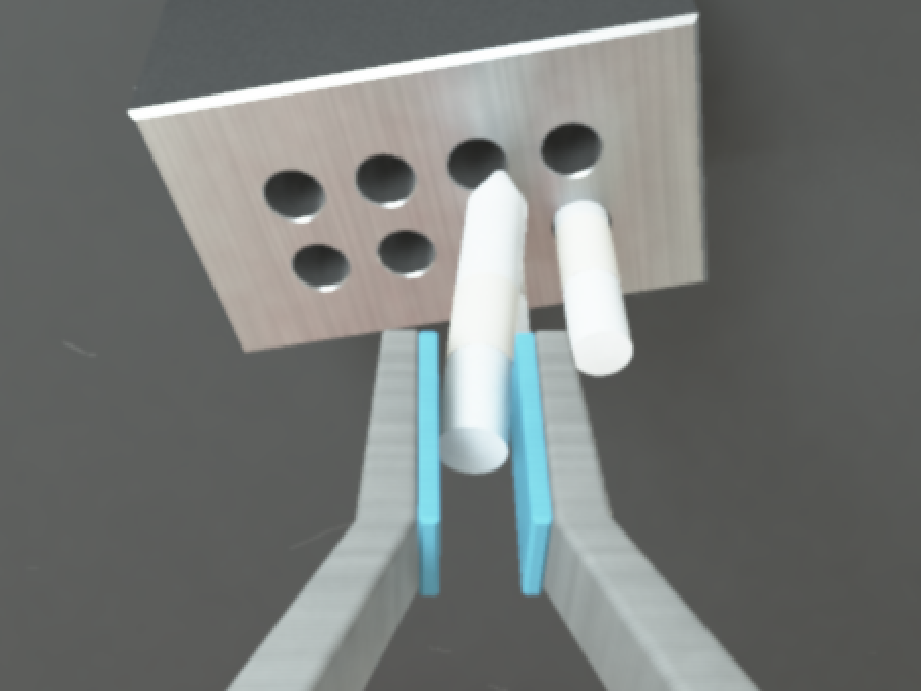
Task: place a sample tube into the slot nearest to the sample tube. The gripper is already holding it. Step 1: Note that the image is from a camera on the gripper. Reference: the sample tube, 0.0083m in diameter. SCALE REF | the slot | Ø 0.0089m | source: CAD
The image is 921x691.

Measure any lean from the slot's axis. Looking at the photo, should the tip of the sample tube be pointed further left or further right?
It should be pointed further left.
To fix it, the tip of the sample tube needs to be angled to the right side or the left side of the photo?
It needs to be angled to the left side.
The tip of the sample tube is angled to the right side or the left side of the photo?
It is angled to the right side.
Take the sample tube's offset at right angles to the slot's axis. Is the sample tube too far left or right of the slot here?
right
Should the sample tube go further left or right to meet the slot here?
left
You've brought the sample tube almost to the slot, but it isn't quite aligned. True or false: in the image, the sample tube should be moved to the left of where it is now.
True
